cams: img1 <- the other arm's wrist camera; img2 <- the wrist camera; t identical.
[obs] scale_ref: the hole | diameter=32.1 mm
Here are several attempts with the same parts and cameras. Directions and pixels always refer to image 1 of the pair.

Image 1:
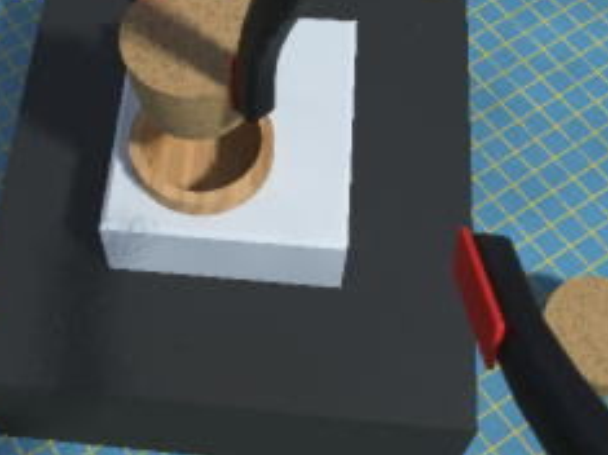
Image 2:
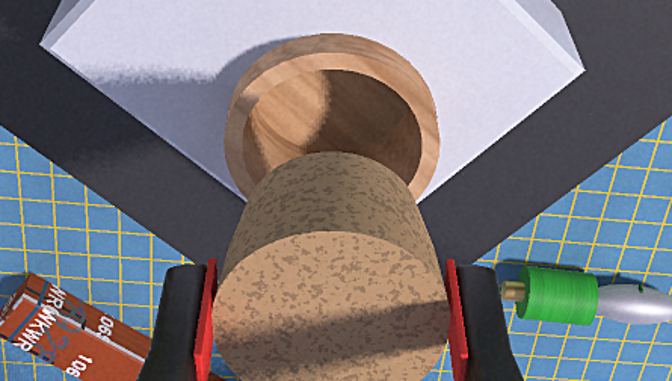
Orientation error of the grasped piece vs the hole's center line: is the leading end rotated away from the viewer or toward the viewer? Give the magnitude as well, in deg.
0°
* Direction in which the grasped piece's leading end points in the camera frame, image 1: [0.06, 0.52, 0.85]

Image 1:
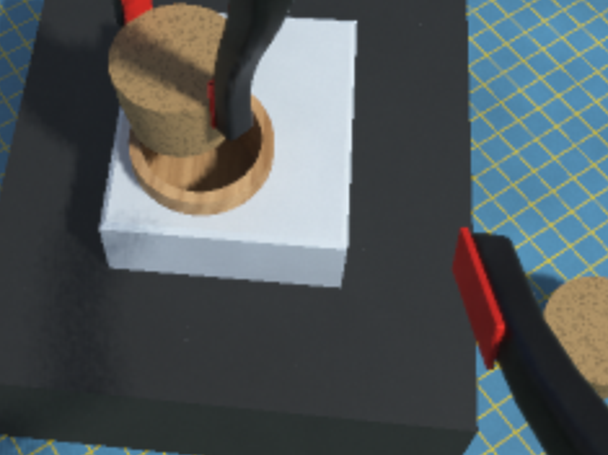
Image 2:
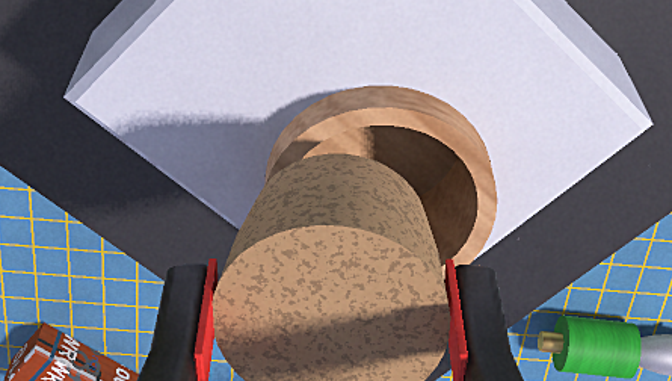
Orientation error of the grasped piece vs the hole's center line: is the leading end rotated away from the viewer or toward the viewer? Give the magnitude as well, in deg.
Toward, 3°
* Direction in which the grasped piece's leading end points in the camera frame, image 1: [0.07, 0.57, 0.82]

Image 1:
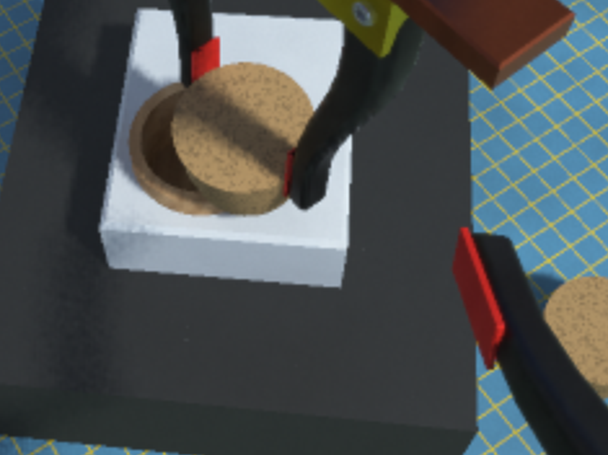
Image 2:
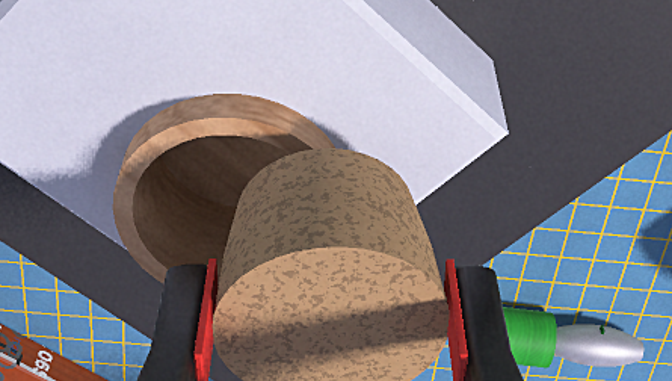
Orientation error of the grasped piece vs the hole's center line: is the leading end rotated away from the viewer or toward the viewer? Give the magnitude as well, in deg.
Away, 6°
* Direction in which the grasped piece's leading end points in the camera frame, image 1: [0.11, 0.42, 0.90]
